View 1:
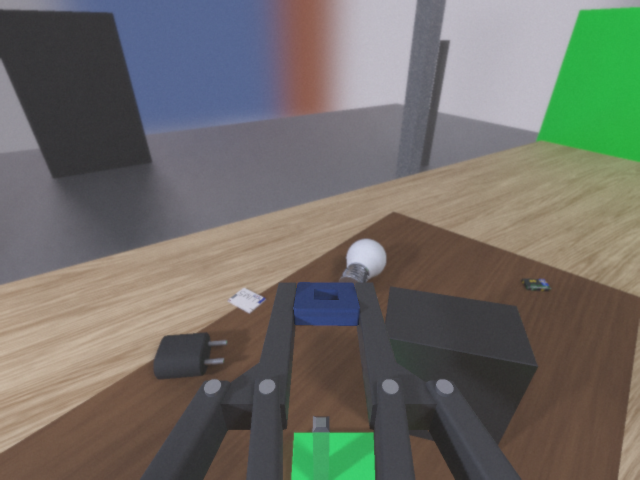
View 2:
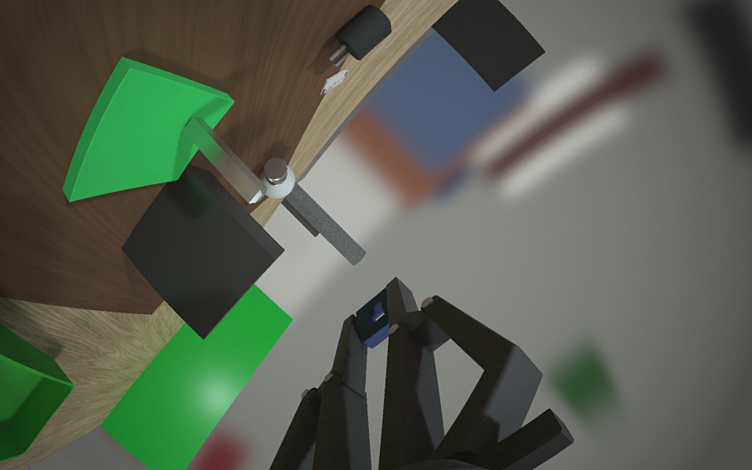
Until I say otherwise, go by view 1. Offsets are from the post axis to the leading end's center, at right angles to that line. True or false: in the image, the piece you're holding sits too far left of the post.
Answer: False

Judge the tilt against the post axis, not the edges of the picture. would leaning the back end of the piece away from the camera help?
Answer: no

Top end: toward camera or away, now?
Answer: away

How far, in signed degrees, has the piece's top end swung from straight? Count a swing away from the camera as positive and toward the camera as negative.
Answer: +16°
